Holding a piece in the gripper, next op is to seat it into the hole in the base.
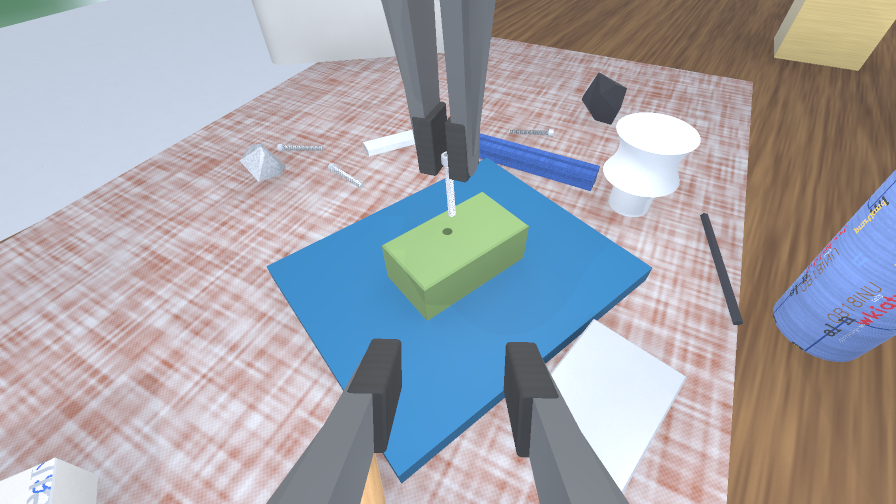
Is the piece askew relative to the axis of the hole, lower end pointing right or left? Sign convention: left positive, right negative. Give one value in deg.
-2.7

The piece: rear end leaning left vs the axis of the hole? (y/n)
yes

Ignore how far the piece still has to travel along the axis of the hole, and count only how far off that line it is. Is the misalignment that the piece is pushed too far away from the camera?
Yes

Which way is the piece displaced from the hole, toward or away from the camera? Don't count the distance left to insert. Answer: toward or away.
away

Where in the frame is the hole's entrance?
(447, 231)

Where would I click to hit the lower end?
(452, 214)

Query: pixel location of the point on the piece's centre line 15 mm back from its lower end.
(449, 183)

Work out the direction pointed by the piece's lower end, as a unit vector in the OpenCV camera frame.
[0.07, 0.68, 0.73]

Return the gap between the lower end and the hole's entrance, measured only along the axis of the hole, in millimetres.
4 mm

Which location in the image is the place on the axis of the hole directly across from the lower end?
(447, 222)

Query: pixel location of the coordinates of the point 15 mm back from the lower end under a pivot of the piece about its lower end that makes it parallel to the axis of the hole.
(451, 184)

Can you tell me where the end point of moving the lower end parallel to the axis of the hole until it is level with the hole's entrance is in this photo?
(452, 223)
